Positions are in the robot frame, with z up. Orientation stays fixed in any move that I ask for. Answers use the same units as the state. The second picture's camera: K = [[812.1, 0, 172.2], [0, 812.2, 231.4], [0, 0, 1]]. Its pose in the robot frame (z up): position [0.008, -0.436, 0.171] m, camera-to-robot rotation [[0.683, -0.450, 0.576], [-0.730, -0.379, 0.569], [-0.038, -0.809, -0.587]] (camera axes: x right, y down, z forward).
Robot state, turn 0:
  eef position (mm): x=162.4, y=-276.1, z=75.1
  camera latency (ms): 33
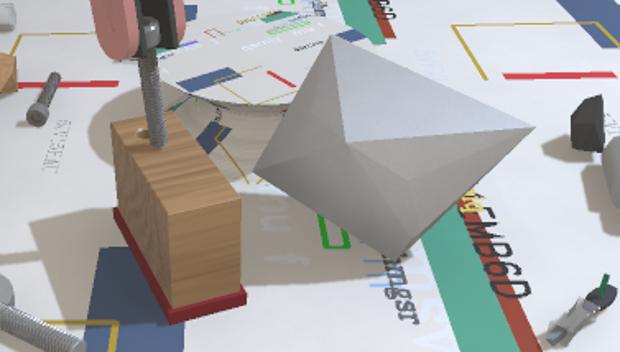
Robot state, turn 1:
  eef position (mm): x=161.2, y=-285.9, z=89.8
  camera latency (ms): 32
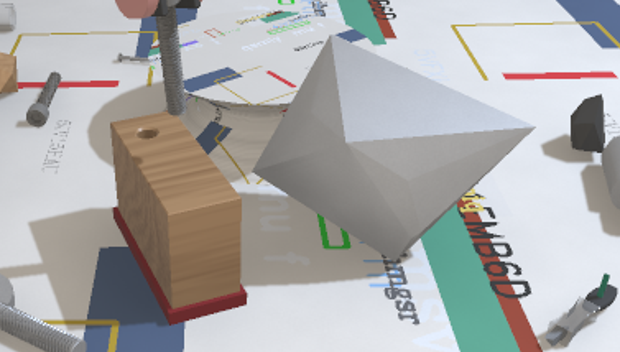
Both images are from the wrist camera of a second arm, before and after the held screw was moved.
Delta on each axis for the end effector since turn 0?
x=-1.2, y=-9.8, z=14.7
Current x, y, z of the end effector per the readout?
x=161.2, y=-285.9, z=89.8
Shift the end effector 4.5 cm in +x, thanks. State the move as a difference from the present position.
x=45.0, y=0.0, z=0.0
